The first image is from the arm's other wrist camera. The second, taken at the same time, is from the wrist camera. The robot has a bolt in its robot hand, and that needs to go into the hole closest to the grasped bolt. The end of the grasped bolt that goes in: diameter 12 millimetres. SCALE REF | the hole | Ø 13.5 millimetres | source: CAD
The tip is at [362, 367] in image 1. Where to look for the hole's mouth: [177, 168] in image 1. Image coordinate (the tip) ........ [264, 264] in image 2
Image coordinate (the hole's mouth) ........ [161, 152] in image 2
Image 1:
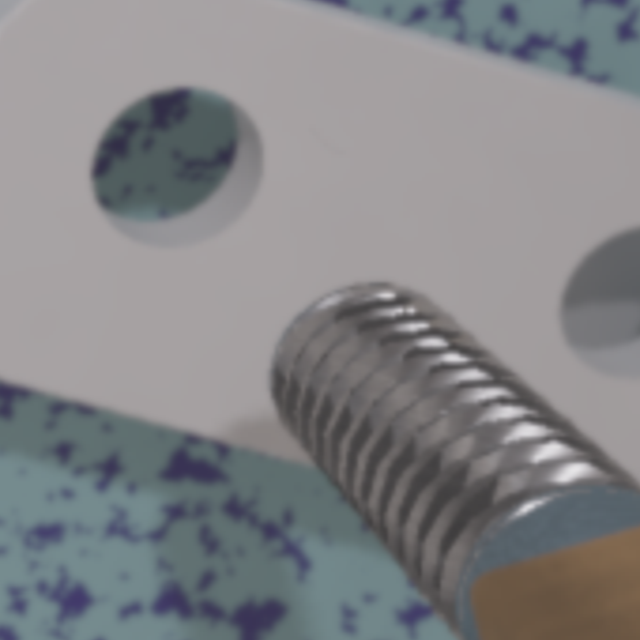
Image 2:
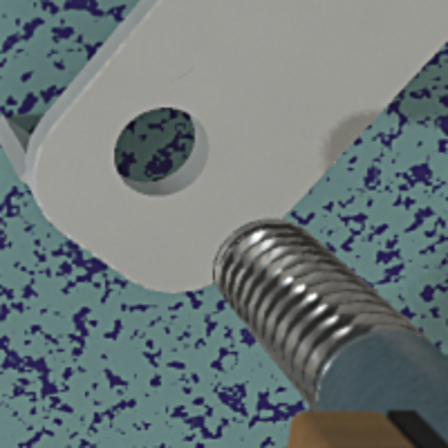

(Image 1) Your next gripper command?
It's lined up and straight, so push it straight in.
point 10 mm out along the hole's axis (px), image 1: [228, 220]
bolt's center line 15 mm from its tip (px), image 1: [497, 508]
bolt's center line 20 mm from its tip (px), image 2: [368, 373]
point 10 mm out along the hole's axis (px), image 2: [189, 181]
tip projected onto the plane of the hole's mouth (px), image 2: [159, 155]
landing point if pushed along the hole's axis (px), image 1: [171, 168]
